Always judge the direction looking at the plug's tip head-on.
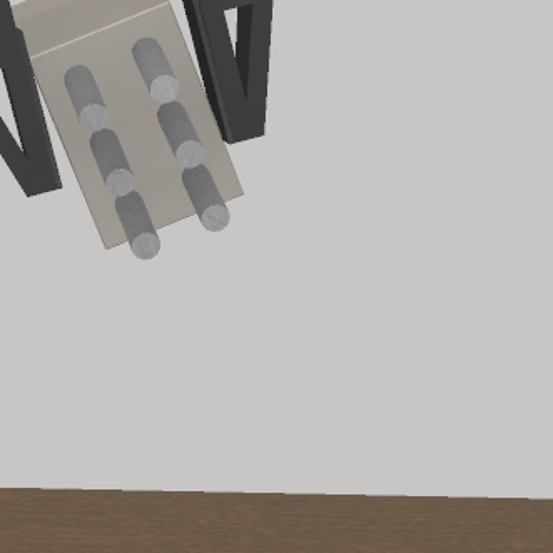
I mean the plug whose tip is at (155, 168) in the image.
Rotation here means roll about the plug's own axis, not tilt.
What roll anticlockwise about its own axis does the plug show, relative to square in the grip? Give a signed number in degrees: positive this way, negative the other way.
8
